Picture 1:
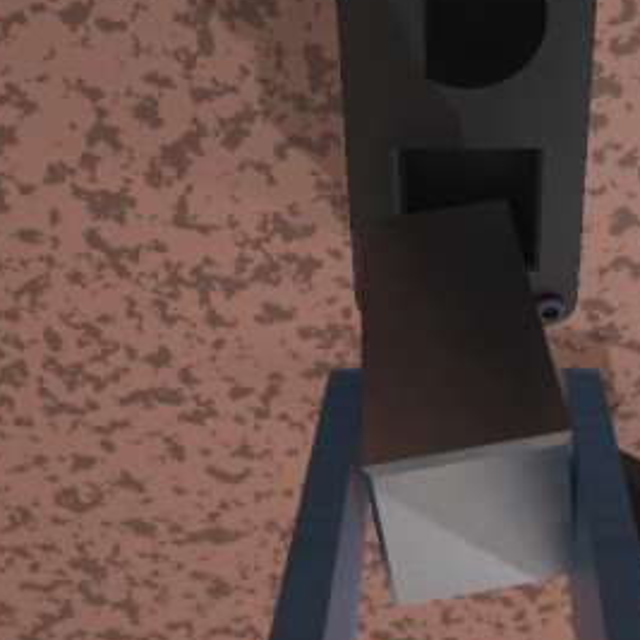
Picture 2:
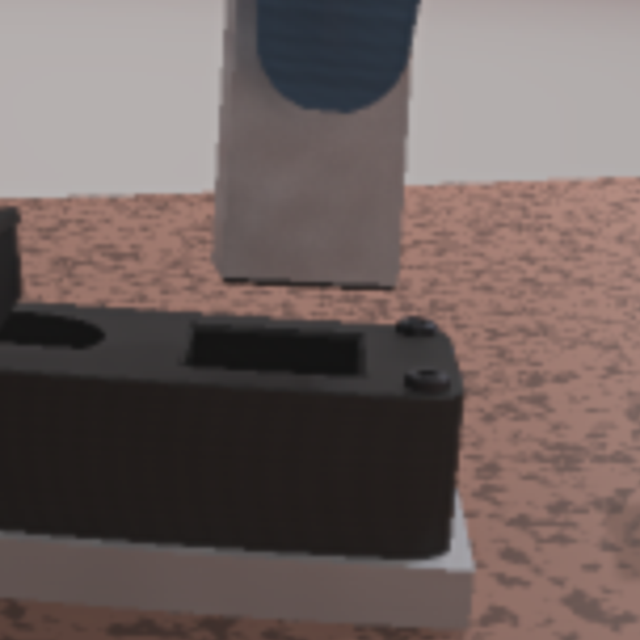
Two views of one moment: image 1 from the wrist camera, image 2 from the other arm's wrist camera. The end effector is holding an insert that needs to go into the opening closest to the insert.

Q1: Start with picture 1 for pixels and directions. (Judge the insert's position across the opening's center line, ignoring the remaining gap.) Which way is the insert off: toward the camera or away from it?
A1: Away from the camera, 3.3 mm.
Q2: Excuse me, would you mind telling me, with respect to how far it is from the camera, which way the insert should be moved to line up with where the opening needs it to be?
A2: Nearer the camera
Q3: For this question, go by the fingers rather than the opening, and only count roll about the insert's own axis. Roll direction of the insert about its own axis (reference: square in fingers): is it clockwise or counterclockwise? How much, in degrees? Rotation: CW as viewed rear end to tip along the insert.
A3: 6° counterclockwise
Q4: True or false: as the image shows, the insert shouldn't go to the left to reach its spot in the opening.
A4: True
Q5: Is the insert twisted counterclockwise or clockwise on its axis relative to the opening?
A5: Counterclockwise
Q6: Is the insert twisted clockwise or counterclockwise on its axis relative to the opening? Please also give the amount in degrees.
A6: 6° counterclockwise
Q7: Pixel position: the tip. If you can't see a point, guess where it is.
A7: [442, 266]
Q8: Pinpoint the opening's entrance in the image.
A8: [468, 211]
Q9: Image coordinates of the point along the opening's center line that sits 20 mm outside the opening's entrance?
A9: [468, 282]
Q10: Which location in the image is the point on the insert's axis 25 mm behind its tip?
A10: [457, 372]
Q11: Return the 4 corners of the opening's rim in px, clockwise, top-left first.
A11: [397, 151], [539, 151], [534, 268], [401, 268]
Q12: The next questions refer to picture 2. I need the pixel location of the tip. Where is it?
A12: [300, 279]
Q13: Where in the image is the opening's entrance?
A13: [274, 349]
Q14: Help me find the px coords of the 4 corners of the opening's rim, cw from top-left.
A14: [194, 324], [358, 334], [361, 376], [182, 365]
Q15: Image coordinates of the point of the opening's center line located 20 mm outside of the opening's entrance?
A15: [282, 216]
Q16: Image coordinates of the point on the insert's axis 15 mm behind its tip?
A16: [306, 176]
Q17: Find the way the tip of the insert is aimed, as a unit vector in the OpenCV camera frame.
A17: [-0.06, 1.00, -0.01]
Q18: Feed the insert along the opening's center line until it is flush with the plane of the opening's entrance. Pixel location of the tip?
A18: [295, 358]
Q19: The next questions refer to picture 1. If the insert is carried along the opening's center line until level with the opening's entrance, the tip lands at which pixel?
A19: [443, 226]
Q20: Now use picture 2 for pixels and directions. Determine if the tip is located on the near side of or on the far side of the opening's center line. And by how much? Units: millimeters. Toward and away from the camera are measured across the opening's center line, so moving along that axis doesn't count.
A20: 4.6 mm to the near side
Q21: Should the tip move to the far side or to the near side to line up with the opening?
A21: Far side
